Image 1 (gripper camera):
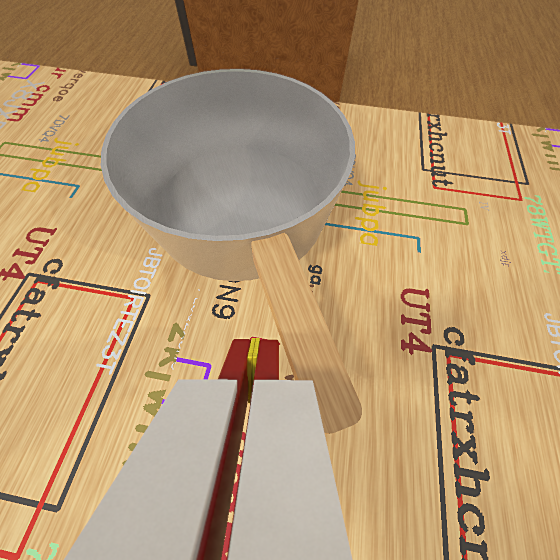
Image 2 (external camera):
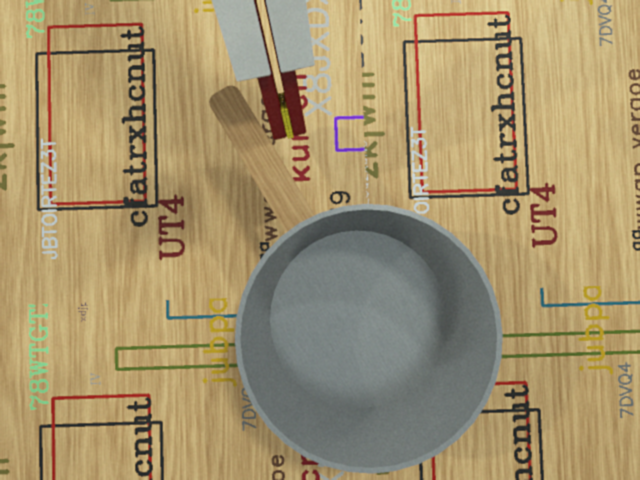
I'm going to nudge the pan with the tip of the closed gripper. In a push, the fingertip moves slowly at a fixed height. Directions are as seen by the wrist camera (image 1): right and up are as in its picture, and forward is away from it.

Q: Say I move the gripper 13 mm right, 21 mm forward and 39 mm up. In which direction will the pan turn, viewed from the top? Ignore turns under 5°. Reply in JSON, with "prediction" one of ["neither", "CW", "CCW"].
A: {"prediction": "CCW"}

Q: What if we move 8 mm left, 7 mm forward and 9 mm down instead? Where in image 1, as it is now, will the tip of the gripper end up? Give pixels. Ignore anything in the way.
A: [241, 371]

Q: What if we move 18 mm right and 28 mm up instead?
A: [293, 301]
